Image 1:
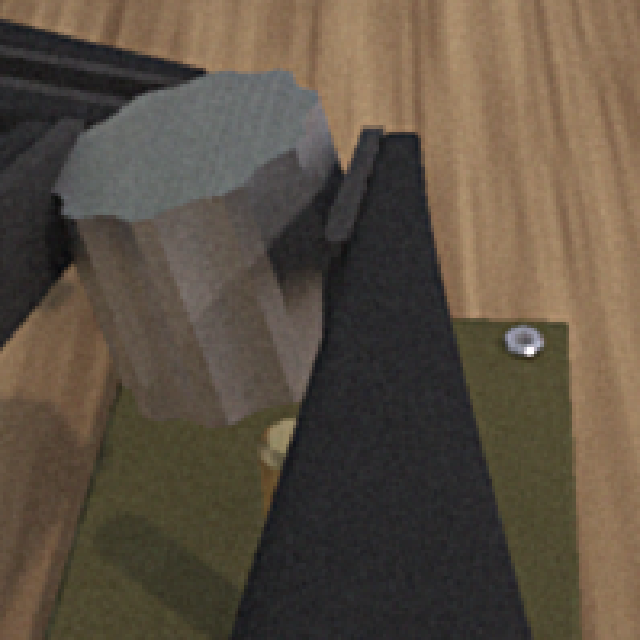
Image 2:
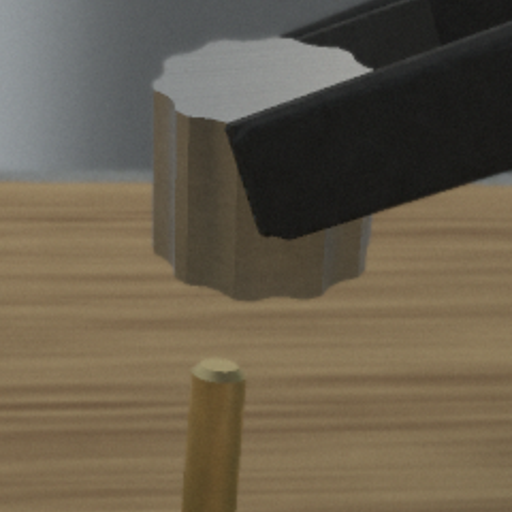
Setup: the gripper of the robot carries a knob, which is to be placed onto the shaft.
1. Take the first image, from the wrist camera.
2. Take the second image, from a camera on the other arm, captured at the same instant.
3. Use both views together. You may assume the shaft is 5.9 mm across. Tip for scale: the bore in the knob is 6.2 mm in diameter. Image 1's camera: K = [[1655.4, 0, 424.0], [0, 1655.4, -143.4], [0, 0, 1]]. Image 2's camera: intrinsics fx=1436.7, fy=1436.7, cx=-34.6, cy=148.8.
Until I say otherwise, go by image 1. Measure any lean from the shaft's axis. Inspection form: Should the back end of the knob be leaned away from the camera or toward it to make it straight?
The back end should be leaned 9° toward the camera.
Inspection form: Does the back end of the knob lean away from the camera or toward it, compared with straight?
The back end leans 9° away from the camera.
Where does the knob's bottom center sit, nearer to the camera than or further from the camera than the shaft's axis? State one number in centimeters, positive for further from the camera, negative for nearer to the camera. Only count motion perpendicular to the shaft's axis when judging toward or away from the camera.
-0.23
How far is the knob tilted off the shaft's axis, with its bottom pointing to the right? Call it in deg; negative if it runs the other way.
14
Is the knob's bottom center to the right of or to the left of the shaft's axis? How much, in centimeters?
Left, 0.27 cm
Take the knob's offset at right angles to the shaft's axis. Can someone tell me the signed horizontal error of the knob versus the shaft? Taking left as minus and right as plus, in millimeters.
-2.7 mm
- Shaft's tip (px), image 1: [291, 436]
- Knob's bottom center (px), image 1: [253, 334]
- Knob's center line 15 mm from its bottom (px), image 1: [196, 178]
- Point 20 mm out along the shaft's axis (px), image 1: [280, 254]
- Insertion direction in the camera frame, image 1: [0.01, 0.89, 0.45]
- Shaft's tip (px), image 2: [219, 365]
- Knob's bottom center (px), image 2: [260, 244]
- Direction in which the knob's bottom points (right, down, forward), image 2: [0.06, 0.89, 0.45]
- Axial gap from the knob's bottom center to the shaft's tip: 1.40 cm
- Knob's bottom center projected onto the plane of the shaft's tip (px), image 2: [250, 372]
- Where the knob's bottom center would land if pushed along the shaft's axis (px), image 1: [262, 460]
